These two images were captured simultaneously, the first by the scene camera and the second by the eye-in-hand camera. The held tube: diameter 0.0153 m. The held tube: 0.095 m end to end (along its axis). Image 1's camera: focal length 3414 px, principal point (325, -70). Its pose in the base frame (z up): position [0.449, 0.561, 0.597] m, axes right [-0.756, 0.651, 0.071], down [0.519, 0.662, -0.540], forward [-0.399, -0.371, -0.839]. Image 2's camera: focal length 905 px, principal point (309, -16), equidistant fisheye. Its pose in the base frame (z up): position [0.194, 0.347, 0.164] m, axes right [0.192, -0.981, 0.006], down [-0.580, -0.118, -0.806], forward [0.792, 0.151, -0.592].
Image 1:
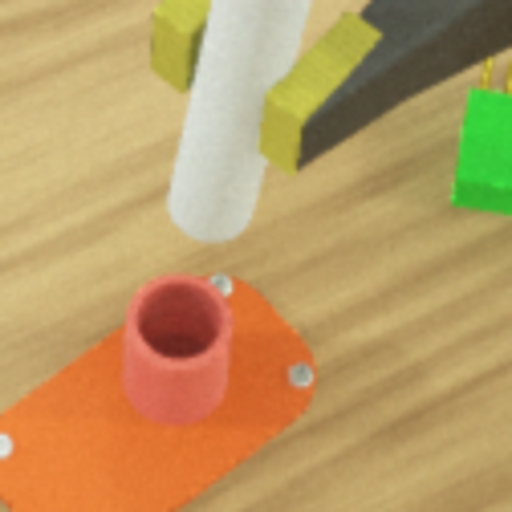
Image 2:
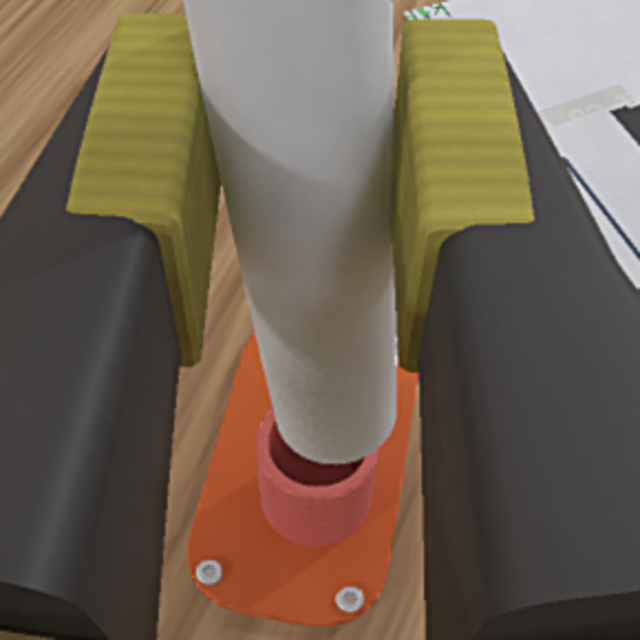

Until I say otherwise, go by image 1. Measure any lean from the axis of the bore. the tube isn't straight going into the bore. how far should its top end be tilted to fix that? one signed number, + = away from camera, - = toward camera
+3°
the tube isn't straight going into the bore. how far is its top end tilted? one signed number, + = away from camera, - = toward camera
-3°
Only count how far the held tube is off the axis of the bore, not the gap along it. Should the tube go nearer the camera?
Yes
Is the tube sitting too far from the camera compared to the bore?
Yes
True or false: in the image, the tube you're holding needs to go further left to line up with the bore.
True
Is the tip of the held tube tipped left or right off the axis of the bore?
Left
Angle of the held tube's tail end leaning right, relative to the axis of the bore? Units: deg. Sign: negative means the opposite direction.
4
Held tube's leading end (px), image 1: (211, 203)
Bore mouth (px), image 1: (179, 320)
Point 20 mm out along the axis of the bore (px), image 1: (183, 271)
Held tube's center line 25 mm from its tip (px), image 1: (226, 141)
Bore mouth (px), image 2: (317, 442)
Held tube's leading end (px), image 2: (335, 410)
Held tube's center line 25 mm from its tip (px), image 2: (323, 305)
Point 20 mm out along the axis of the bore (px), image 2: (319, 384)
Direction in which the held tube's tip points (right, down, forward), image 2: [0.07, 0.80, 0.59]
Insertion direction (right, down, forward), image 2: [-0.01, 0.81, 0.59]
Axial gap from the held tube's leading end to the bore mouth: 30.3 mm
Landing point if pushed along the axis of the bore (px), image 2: (330, 494)
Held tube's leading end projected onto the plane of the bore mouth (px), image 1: (203, 280)
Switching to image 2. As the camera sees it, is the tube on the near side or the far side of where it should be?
the near side
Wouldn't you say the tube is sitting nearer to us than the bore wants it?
Yes
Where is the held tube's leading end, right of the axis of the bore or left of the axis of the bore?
Right
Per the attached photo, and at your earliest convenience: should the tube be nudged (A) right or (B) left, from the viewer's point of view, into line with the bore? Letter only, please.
B
